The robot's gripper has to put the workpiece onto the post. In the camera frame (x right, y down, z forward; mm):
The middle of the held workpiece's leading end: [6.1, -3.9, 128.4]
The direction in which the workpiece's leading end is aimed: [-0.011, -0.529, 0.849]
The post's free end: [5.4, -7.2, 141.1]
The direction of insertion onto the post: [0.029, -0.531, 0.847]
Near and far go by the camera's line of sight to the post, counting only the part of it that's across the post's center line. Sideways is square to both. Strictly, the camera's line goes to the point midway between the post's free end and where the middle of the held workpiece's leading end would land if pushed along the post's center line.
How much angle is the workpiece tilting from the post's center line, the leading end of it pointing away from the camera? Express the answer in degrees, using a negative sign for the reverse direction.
0
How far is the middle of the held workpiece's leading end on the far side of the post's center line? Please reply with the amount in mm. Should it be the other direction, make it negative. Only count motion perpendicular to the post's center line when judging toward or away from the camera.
-4.0
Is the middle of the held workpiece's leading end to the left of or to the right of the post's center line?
Right
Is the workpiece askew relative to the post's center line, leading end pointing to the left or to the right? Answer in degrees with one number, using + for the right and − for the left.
-2
